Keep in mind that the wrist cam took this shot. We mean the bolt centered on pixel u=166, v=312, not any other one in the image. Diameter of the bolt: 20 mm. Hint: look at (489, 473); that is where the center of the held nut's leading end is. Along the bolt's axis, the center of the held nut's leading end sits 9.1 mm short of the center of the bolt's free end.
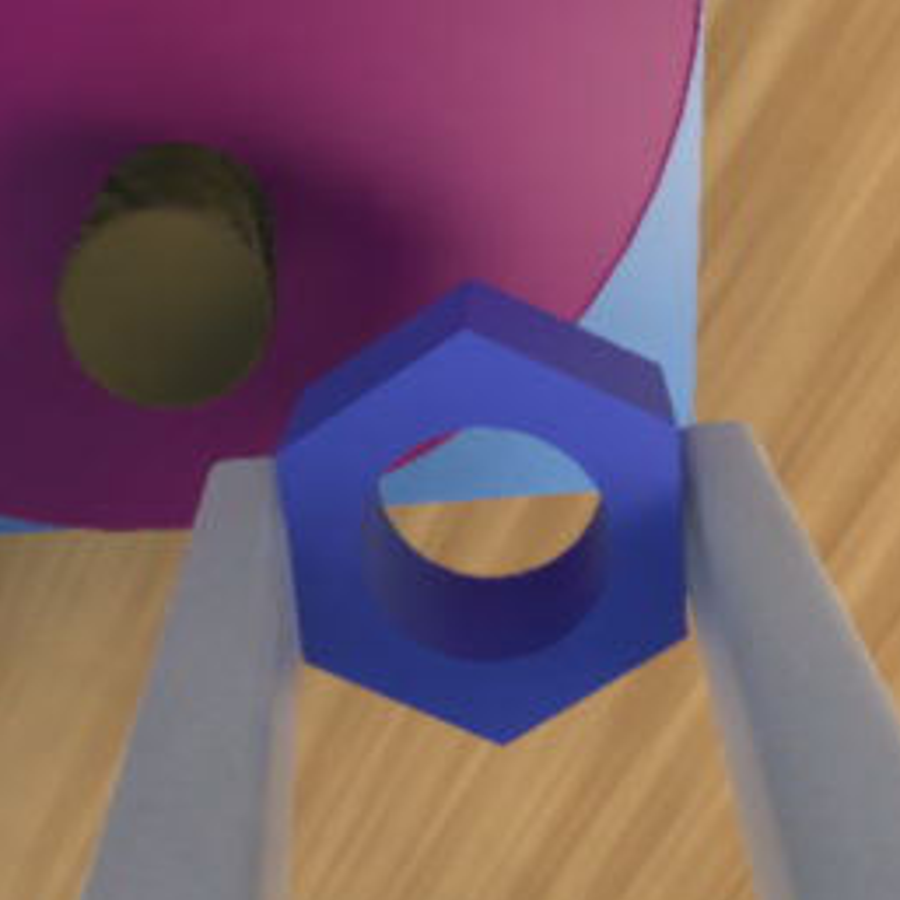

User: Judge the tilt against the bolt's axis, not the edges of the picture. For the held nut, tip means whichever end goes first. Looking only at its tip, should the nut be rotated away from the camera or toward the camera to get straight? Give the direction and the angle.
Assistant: Toward the camera, 2°
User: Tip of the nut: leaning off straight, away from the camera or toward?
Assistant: Away
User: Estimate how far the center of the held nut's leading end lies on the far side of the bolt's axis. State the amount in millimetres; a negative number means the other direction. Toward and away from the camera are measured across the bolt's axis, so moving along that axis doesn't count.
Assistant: 15.0
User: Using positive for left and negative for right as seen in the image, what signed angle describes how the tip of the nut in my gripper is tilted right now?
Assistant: -8°
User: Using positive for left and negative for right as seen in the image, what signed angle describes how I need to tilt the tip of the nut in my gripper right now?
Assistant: 8°
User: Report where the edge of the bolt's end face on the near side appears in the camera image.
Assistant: (154, 215)
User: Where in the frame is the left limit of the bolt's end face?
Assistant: (65, 320)
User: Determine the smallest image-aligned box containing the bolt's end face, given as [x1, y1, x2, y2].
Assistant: [64, 215, 267, 405]
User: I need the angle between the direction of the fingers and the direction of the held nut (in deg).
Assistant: 19
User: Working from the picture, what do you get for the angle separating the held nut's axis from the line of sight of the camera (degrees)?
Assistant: 21
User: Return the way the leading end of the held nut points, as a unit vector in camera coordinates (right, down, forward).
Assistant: [0.01, -0.34, 0.94]
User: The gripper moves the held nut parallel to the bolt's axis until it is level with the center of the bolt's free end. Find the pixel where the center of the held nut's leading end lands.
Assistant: (477, 436)
